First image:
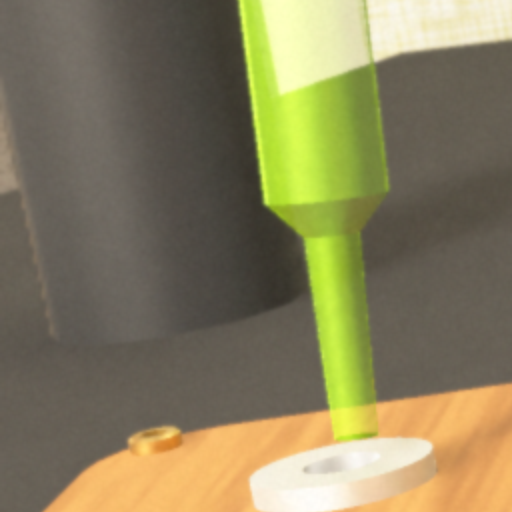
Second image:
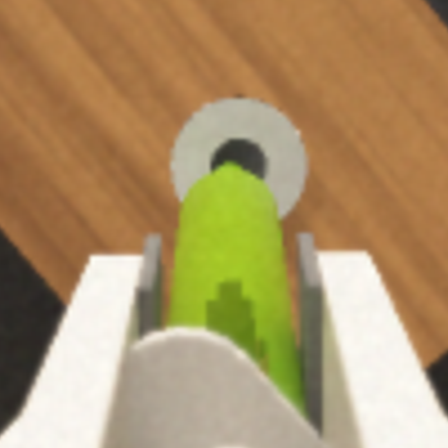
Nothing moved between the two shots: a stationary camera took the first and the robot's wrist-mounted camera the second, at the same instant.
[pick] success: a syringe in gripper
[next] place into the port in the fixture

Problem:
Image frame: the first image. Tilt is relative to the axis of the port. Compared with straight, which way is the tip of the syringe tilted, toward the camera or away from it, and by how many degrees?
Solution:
Toward the camera, 4°
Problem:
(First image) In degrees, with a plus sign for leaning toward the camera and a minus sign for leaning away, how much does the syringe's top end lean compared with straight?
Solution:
-4°
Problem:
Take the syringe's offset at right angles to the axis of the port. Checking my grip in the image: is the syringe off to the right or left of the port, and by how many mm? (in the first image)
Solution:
Right, 1.7 mm
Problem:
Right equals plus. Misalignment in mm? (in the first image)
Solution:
1.7 mm
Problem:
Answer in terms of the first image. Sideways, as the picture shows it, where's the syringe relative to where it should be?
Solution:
Too far right
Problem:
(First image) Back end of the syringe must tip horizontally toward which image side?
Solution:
Left
